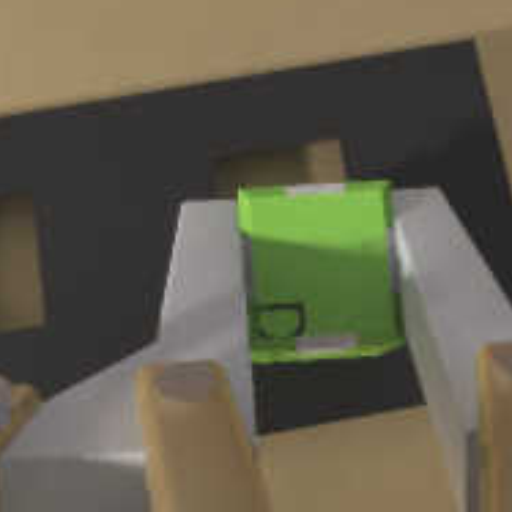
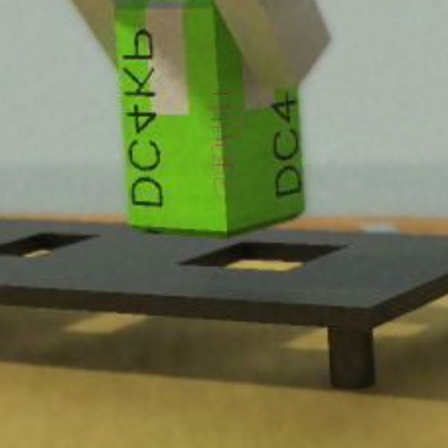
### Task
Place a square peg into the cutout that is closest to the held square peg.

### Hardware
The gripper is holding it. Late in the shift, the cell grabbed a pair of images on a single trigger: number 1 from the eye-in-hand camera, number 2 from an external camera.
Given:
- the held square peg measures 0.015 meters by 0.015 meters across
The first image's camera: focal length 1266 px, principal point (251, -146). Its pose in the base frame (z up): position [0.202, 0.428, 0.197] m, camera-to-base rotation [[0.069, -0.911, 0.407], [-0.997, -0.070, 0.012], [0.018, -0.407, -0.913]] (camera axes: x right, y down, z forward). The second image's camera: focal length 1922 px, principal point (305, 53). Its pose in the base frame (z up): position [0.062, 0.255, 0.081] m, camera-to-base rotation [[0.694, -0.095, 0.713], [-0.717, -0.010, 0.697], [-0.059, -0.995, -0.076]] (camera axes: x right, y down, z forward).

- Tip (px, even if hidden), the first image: (304, 289)
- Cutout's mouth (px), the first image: (287, 212)
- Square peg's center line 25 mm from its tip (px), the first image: (319, 265)
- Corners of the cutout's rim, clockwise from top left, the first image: (213, 158), (338, 137), (364, 268), (234, 291)
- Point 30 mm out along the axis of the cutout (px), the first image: (300, 167)
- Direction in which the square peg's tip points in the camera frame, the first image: [-0.02, 0.41, 0.91]
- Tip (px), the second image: (218, 226)
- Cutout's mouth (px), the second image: (263, 255)
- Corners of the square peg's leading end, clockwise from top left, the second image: (142, 232), (211, 214), (294, 220), (226, 238)
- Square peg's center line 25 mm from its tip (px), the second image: (205, 16)
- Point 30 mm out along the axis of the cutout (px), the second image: (248, 12)
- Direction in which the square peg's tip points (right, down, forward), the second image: [0.06, 1.00, 0.08]
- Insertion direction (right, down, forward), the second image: [0.06, 1.00, 0.08]
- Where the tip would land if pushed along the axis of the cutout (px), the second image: (221, 270)
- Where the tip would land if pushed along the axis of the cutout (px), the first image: (302, 294)
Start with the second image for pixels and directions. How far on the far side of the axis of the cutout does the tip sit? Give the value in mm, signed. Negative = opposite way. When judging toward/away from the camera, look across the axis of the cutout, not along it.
-8.0
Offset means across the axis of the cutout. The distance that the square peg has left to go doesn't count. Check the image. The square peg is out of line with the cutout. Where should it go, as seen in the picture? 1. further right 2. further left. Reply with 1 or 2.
1
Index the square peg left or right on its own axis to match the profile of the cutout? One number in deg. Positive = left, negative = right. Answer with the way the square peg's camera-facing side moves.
-6
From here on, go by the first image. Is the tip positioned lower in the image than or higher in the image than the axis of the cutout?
Lower
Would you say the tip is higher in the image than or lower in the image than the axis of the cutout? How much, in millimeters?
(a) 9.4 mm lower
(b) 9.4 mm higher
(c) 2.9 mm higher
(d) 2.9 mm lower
a
